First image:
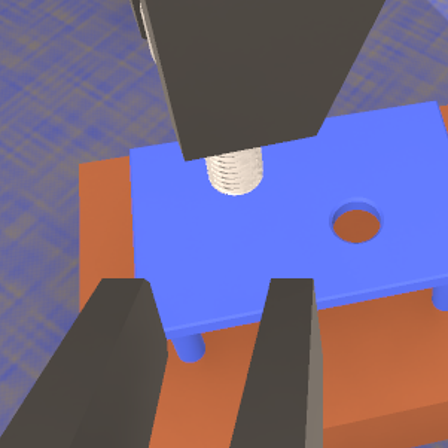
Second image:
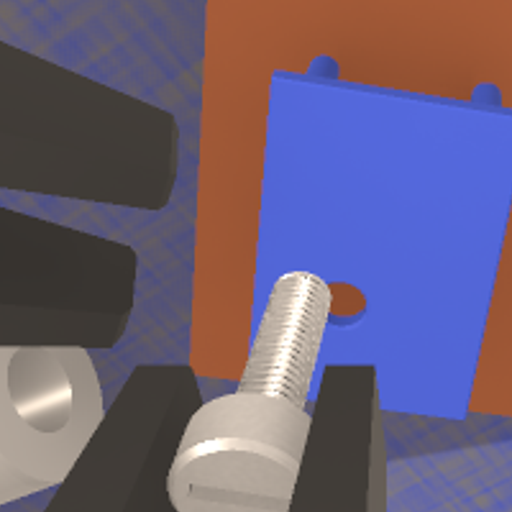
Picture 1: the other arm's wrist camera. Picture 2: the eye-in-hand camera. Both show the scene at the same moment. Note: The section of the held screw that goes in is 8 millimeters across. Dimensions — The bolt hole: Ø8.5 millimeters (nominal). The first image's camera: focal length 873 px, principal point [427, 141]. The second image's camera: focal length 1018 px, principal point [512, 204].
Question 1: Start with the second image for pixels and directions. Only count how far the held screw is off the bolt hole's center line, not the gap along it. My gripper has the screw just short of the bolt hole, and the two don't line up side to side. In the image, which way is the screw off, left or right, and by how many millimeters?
Left, 6 mm
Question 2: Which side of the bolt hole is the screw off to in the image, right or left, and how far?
Left, 6 mm
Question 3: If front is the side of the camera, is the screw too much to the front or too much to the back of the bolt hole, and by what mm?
Too much to the front, 17 mm.
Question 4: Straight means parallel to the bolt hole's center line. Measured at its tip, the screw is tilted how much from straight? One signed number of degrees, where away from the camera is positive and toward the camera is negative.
-2°
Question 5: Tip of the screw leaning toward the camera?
Yes
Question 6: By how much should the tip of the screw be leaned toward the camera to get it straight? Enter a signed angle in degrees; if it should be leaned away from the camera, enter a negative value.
-2°
